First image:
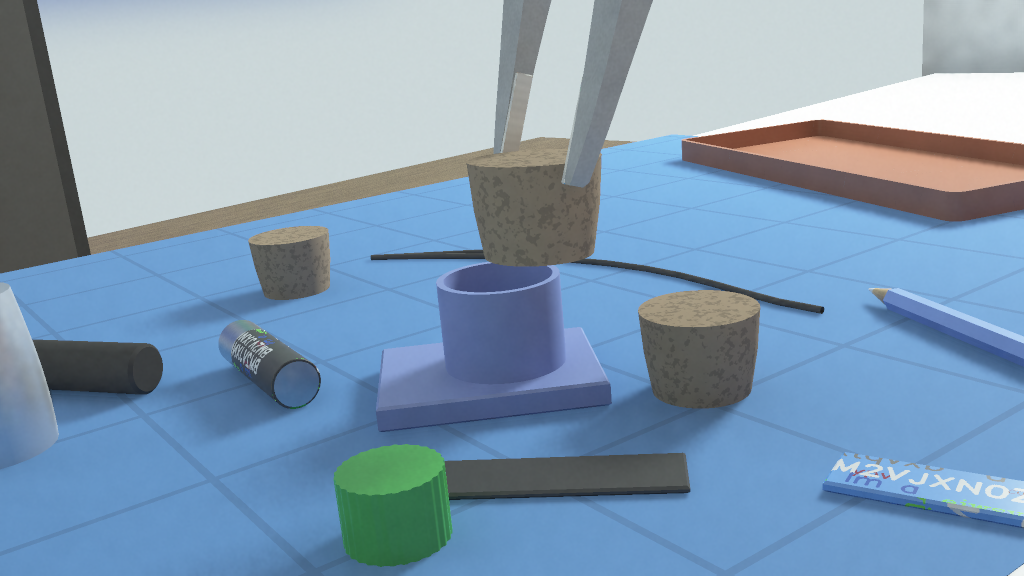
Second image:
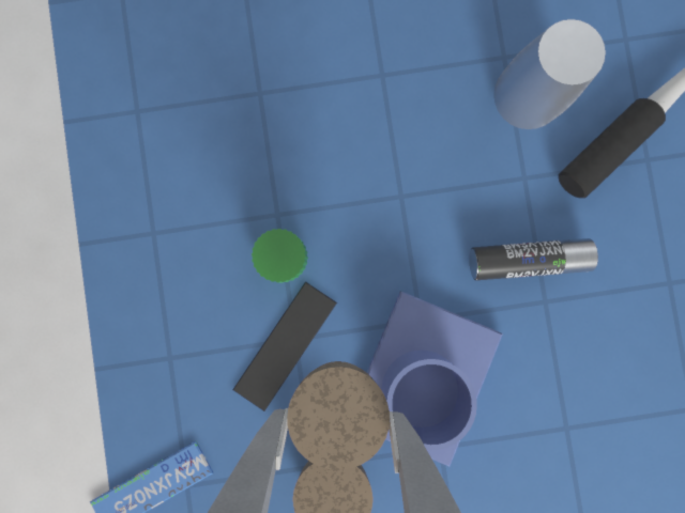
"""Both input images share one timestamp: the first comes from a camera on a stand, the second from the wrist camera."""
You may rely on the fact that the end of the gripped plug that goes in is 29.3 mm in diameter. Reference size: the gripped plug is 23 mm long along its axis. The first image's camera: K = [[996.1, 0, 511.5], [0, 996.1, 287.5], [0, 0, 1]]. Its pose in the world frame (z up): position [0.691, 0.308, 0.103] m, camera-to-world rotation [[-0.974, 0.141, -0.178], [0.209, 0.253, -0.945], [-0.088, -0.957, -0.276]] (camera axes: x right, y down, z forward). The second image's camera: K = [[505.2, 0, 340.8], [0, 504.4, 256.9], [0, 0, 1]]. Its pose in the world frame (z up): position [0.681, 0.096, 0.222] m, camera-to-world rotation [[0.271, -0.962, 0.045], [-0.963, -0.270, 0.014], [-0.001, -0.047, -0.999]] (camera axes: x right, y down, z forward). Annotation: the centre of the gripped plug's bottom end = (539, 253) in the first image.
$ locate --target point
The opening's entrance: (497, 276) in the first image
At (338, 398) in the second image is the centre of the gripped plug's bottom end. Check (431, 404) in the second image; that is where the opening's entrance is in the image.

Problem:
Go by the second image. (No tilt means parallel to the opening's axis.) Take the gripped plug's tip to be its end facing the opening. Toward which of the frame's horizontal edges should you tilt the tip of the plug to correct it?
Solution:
Toward the bottom edge
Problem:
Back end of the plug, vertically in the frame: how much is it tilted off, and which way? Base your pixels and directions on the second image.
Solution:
2.1°, down
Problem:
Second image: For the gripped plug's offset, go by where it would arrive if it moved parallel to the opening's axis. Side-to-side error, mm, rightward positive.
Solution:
-34.9 mm
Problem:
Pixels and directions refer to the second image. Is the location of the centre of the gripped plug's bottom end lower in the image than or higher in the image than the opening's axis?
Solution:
Higher
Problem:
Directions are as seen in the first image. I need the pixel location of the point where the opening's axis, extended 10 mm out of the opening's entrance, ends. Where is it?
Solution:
(494, 240)
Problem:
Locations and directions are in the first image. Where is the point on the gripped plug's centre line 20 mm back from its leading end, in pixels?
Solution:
(534, 168)
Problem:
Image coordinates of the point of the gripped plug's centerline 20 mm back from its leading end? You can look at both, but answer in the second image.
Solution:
(338, 415)
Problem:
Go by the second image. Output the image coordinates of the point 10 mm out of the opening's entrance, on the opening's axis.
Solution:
(436, 411)
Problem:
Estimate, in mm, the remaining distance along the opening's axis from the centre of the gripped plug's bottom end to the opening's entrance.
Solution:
13.7 mm
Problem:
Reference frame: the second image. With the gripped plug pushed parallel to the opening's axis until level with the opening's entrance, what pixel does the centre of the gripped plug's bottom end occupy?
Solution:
(338, 389)
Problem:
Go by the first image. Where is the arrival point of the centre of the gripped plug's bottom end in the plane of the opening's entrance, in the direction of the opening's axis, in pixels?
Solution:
(544, 309)
